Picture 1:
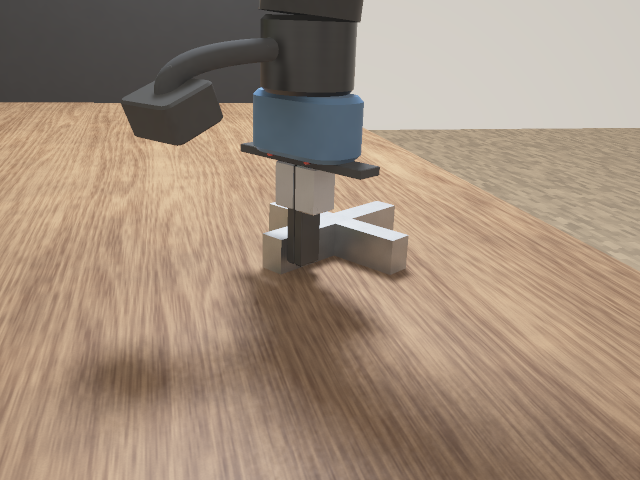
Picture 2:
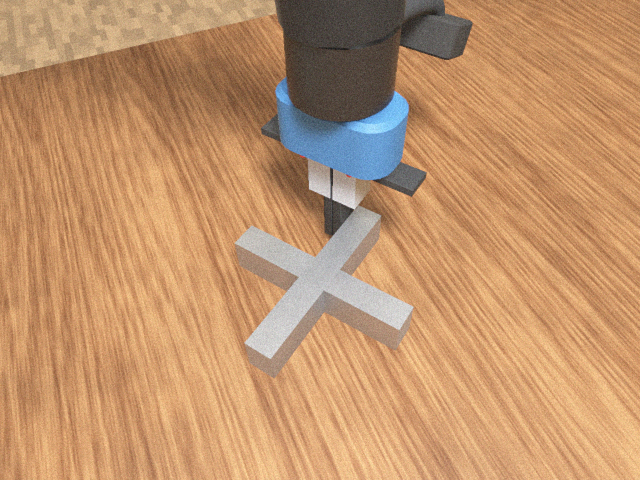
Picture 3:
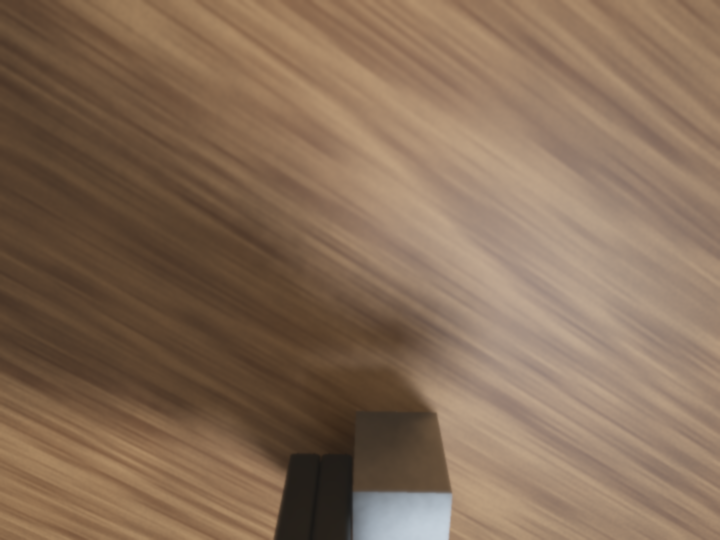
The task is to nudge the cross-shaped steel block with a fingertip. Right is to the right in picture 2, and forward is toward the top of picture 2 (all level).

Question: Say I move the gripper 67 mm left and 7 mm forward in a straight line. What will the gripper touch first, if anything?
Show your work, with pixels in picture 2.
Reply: Path of the gripper's tip: [338, 229] to [250, 223]
Height above the table: 8 mm to 8 mm
Nothing is in the way.
Answer: Nothing
